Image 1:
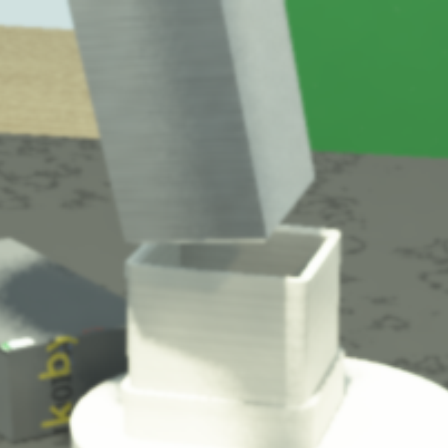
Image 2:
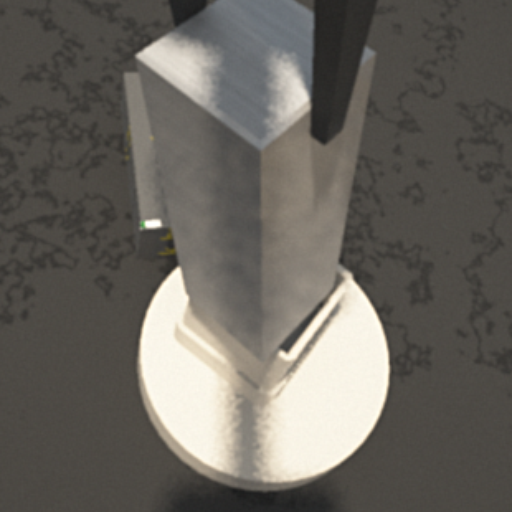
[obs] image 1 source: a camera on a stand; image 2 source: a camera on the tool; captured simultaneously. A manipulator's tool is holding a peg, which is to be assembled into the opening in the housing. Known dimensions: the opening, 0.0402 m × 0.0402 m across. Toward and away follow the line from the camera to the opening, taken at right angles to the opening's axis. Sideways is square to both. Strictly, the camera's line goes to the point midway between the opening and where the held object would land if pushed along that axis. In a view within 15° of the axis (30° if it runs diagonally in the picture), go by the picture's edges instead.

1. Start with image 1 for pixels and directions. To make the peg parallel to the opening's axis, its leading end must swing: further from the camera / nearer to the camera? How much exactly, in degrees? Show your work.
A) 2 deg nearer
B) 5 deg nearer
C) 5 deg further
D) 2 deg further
If it were straight, the peg would be seen about 74° from end-on
It's seen about 69° from end-on
Its top leans 74 - 69 = 5° nearer to the camera, so its leading end points further from the camera
Final answer: B

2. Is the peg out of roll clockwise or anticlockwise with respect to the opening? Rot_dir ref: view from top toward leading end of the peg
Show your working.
Across its leading end, its midline runs from (158, 215) to (288, 212)
Matched to the opening, that would run from (156, 218) to (290, 209)
So it's rolled about 7° clockwise
Final answer: Clockwise

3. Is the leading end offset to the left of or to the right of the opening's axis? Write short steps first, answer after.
Leading end at (222, 213), opening at (236, 246)
Gap along the axis ≈ 12.2 mm
Pushed straight in, it lands at (222, 263)
Its miss has a component of 13.8 px to the left
Scale that way ≈ 4.05 px/mm
Offset = 13.8 / 4.05 = 3.4 mm
Final answer: Left

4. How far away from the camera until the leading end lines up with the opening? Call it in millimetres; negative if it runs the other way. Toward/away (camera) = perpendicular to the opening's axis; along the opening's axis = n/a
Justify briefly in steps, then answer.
Image 1: leading end at (222, 213), opening at (236, 246)
Image 2: leading end at (260, 292), opening at (275, 280)
Let g be the gap along the axis, d the offset away from image 1's camera, and s the offset to the right in image 1
s ≈ -3.4 mm
In image 1 it looks 7.7 mm out along the axis: 0.96 g + 0.28 d = 7.7
In image 2 it looks -6.2 mm out along the axis: 0.5 g + 0.87 d + 0.03 s = -6.2
Solving: g = 12.1 mm, d = -14.0 mm
Final answer: +14.0
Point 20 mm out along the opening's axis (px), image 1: (236, 167)
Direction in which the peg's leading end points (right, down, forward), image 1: [0.13, 0.81, 0.58]
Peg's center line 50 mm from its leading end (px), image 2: (259, 218)
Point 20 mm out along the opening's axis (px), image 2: (288, 254)
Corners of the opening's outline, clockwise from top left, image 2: (264, 215), (346, 276), (288, 353), (199, 284)
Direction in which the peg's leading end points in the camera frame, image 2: [-0.05, 0.57, 0.82]
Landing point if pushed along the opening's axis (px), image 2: (252, 307)

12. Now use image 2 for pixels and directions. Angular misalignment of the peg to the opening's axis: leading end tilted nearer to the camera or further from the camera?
Further
